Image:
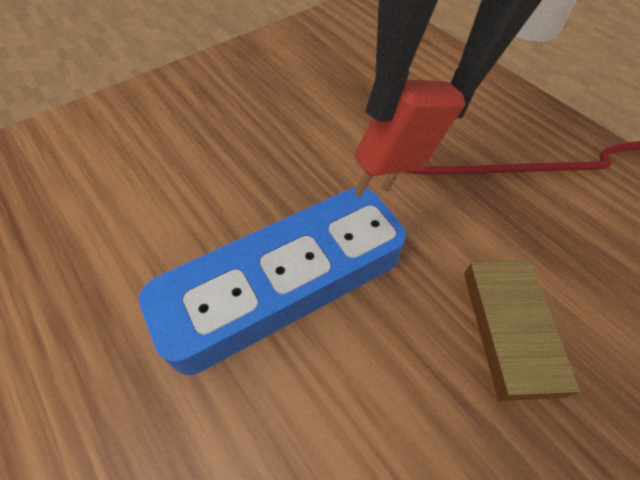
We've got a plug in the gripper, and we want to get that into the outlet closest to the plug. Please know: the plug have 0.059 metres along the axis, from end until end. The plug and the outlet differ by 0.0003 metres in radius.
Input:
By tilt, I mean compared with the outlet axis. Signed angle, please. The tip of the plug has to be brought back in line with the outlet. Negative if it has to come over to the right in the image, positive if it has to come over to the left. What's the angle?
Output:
-17°
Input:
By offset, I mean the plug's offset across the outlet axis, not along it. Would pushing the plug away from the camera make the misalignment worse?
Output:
No
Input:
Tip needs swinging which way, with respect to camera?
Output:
Away from the camera.
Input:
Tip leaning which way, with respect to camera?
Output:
Toward the camera.
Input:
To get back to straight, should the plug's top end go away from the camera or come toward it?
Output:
Toward
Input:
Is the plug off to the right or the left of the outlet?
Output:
It's off to the right.
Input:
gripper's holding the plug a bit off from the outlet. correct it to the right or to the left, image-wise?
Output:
to the left
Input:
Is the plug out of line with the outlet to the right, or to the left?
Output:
right
